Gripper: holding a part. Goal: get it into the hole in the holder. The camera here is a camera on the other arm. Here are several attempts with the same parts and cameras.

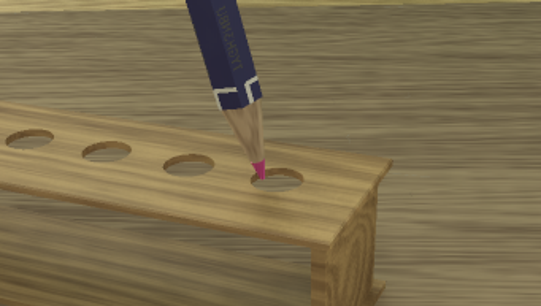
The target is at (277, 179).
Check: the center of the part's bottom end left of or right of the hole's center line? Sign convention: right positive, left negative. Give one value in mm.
-3.0
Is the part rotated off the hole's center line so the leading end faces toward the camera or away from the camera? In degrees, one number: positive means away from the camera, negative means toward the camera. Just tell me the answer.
+1
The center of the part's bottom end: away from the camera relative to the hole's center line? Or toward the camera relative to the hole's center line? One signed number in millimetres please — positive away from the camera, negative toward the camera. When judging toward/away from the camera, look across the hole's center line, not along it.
+0.2
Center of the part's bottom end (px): (262, 178)
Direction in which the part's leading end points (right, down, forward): [0.28, 0.75, 0.60]

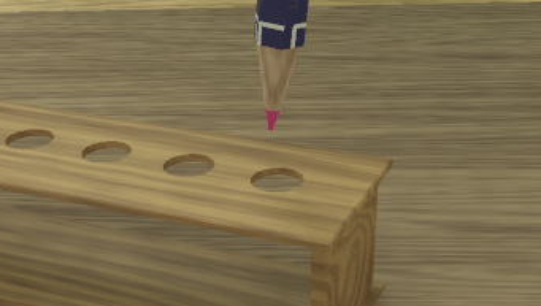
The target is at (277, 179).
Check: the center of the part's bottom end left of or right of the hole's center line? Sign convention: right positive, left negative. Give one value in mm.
-1.1
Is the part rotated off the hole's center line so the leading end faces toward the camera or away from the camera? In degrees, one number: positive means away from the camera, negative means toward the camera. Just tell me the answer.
0
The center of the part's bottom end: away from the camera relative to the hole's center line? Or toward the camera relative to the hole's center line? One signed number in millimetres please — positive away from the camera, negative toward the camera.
+0.9
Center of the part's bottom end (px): (270, 129)
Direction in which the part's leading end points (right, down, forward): [-0.06, 0.79, 0.61]

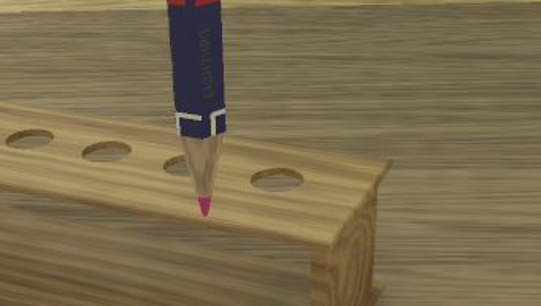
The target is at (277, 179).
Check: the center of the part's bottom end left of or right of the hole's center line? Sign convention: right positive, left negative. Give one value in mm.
-14.9
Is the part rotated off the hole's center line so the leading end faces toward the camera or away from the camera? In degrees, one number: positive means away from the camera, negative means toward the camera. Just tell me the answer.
+1
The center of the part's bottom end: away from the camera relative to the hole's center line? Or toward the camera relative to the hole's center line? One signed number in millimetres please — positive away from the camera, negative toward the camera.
-16.6
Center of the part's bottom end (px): (205, 214)
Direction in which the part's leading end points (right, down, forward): [0.04, 0.79, 0.62]

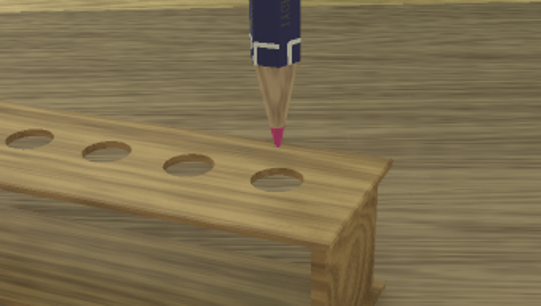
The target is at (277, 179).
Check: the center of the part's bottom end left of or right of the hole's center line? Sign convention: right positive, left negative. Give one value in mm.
+0.3
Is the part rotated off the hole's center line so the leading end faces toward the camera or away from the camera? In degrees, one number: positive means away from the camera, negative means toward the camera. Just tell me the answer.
+1
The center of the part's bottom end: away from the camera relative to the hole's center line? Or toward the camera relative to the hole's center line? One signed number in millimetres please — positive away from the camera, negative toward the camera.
-1.4
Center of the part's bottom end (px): (277, 146)
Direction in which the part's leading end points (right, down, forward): [0.06, 0.79, 0.62]

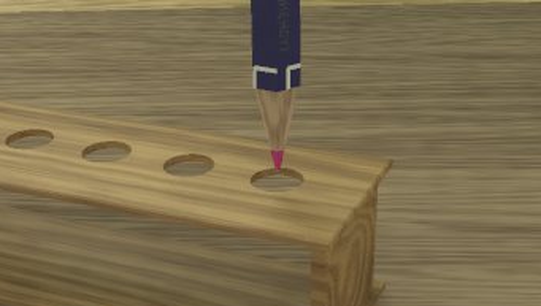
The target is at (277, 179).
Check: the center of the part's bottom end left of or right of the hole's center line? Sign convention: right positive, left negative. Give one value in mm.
+0.2
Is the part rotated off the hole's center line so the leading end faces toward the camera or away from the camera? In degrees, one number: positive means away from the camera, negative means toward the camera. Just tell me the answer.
0
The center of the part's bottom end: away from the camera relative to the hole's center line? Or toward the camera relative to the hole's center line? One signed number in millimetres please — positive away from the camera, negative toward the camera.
-3.3
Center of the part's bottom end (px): (277, 168)
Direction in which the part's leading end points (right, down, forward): [0.05, 0.79, 0.61]

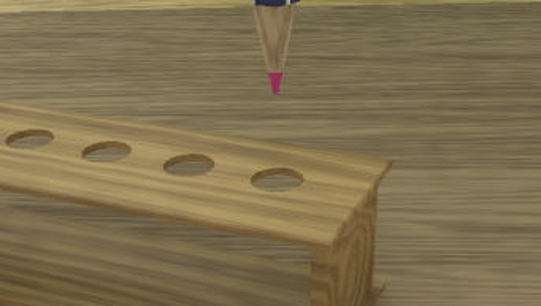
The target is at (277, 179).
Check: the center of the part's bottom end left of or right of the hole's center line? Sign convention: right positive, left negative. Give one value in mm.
0.0
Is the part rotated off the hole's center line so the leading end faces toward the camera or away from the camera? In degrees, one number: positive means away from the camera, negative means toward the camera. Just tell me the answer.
0
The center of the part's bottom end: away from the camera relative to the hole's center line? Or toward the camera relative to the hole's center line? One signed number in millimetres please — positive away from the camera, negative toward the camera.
0.0
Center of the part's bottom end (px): (275, 92)
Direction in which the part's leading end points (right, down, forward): [0.05, 0.79, 0.61]

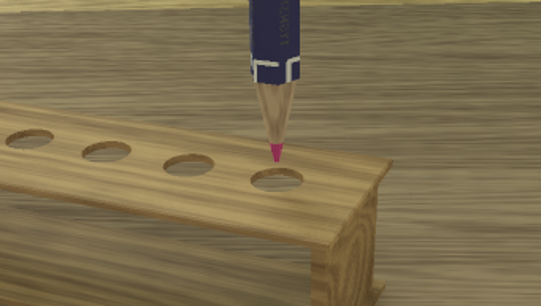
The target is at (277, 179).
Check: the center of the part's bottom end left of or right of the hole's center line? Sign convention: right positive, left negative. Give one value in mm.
0.0
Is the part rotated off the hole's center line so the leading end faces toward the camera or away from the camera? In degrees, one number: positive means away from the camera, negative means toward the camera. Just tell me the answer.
0
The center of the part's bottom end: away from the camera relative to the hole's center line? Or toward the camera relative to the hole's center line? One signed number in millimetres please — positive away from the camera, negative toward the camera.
0.0
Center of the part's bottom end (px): (276, 161)
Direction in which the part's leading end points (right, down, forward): [0.05, 0.79, 0.61]
